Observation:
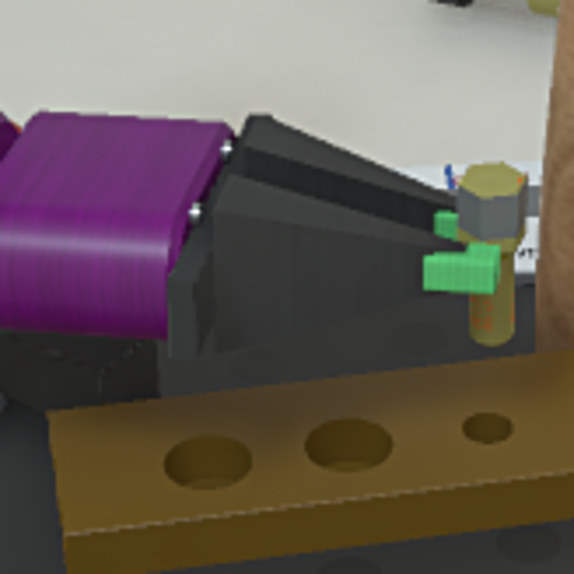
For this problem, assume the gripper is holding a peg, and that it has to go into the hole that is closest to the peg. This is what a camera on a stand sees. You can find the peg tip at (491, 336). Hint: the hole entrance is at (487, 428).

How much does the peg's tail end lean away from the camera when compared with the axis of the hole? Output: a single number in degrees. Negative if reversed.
-0.1

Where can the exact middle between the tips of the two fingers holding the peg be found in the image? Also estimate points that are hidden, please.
(502, 247)

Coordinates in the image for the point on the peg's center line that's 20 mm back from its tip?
(492, 259)

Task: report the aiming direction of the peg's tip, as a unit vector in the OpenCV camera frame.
[0.02, 0.85, 0.52]

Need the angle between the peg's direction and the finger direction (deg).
89.9 deg

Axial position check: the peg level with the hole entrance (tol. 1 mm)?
no

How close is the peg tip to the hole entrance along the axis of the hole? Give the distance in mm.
25.0 mm

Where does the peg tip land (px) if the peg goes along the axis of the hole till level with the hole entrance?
(490, 428)

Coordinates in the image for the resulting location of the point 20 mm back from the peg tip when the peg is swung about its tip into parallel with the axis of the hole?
(492, 259)
